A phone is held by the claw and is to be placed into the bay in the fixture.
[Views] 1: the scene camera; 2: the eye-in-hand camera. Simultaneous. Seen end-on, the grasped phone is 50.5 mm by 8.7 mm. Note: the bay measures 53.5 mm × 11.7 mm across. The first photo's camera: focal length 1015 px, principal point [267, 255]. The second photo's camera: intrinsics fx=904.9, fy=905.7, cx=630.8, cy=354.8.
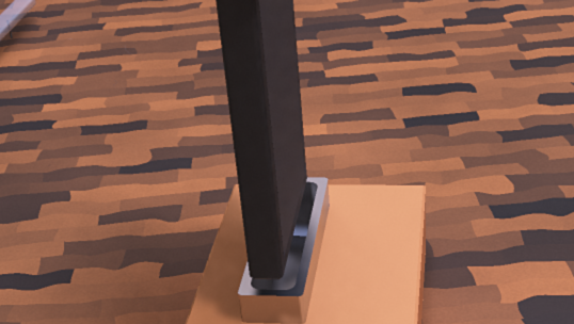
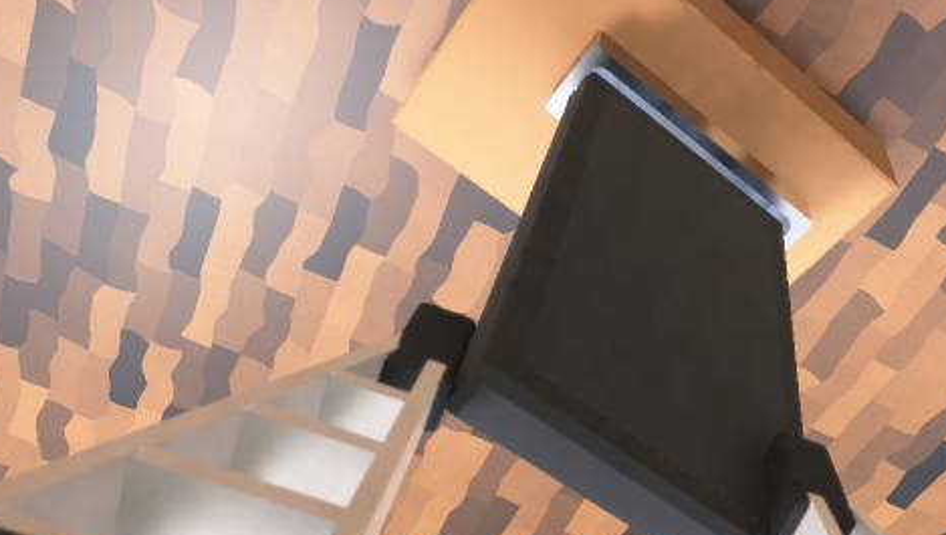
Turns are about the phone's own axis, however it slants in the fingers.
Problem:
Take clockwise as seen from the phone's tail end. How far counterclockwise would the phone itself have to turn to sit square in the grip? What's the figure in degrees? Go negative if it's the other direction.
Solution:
+18

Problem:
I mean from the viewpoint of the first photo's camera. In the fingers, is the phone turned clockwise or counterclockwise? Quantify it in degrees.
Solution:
clockwise, 18 degrees

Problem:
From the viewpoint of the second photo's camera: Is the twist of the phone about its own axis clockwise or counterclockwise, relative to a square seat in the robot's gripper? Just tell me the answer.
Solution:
clockwise
